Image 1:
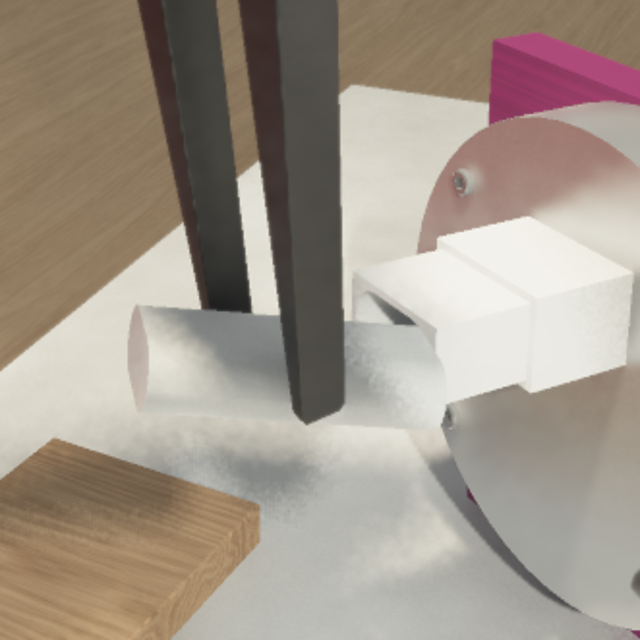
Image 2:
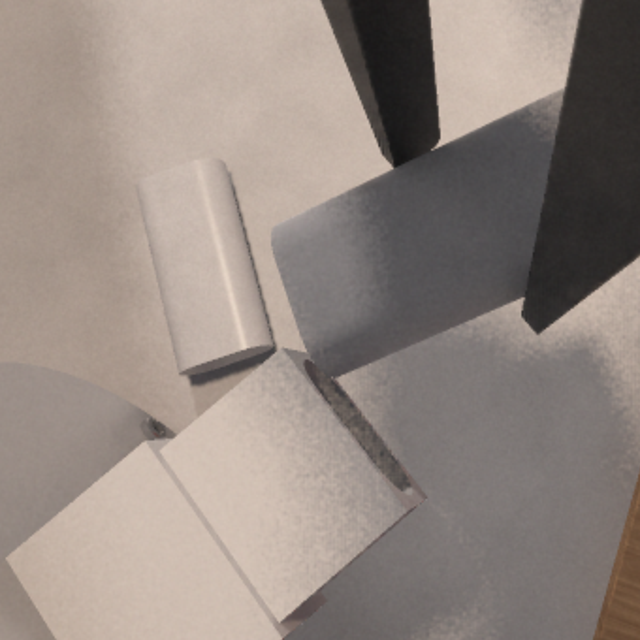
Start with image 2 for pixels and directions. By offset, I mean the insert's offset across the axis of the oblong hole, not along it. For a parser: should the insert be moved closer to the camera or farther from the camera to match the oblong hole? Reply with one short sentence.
It should be moved closer to the camera.

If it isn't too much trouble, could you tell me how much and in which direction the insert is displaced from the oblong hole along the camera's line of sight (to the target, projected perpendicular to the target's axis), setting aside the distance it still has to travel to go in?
2 mm away from the camera

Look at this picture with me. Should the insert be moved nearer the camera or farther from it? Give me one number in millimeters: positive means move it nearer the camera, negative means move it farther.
+2 mm

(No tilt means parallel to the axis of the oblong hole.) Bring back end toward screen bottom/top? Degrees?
Toward screen top, 16°

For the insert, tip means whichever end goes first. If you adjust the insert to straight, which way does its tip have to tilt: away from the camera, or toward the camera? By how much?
Toward the camera, 14 degrees

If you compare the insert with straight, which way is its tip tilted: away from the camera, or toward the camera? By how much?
Away from the camera, 14 degrees

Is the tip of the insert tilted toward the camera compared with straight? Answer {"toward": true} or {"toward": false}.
{"toward": false}

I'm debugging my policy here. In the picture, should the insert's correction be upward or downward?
Downward
